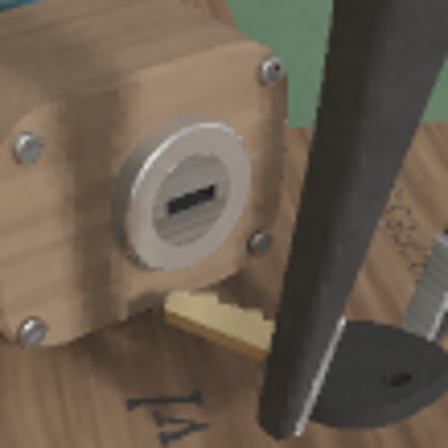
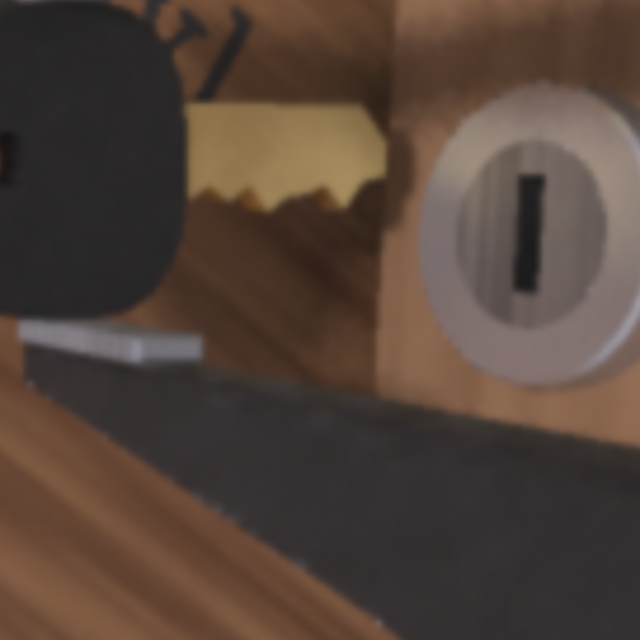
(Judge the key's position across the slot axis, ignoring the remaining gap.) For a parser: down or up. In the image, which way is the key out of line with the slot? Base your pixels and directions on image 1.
down

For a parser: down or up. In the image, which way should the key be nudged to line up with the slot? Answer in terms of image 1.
up

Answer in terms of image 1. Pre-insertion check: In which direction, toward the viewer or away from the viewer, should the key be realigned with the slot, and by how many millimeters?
Toward the viewer, 5 mm

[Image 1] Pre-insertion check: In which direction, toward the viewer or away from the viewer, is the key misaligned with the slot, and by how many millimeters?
Away from the viewer, 5 mm

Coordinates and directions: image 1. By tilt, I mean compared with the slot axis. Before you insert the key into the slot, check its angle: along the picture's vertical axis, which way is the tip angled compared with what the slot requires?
Down

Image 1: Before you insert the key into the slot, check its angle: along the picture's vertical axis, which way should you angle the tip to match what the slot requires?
Up

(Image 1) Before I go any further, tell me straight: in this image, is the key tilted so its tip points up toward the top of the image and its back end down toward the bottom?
No
